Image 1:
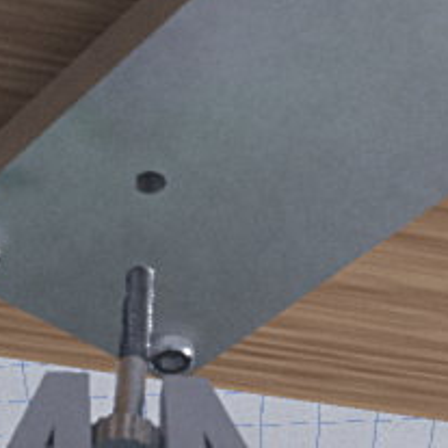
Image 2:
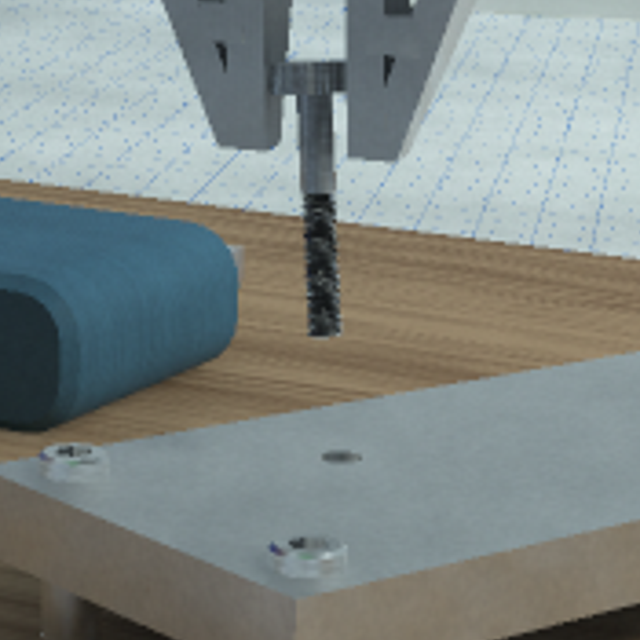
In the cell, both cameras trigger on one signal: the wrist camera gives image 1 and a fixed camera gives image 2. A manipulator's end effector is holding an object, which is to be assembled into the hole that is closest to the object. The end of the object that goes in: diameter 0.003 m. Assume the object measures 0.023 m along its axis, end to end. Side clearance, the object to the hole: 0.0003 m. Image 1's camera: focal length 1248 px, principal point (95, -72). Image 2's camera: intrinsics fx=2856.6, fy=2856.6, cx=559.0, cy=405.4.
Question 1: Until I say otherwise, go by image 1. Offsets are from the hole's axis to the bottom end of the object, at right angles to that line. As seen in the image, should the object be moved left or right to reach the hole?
Right
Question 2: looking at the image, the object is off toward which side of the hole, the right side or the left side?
the left side
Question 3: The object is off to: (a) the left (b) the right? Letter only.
a
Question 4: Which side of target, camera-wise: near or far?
Far.
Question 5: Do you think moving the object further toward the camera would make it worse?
No
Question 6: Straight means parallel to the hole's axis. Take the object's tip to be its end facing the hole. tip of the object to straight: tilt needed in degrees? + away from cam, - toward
-5°
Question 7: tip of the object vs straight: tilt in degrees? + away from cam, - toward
+5°
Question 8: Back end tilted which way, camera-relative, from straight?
Toward the camera.
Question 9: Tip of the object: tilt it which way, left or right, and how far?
5° to the left
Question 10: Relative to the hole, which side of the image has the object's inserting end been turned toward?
Right
